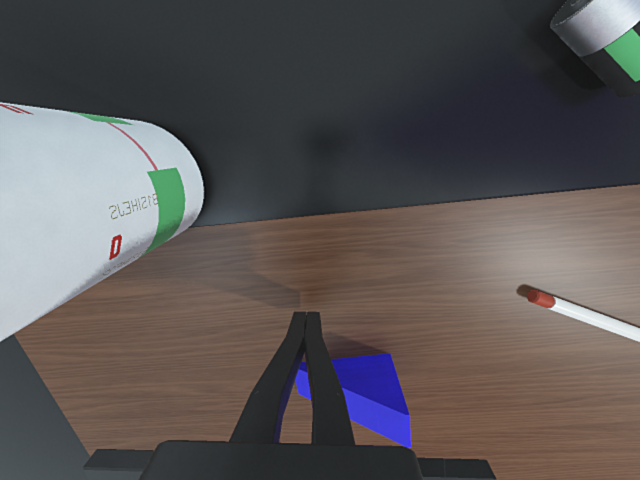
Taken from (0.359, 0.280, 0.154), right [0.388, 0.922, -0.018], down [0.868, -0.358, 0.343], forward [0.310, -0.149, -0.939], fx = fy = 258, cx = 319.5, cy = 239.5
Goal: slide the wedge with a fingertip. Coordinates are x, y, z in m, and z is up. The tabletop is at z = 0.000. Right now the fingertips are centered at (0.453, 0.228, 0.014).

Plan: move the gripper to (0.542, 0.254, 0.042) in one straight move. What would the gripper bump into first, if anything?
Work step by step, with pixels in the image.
Path of the gripper's tip: (306, 320) to (397, 442)
Height above the table: 0.014 m to 0.042 m
After 0.049 m, a finger hits the wedge at (365, 397).
Answer: The wedge

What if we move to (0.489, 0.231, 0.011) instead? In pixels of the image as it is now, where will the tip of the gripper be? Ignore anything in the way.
(331, 356)
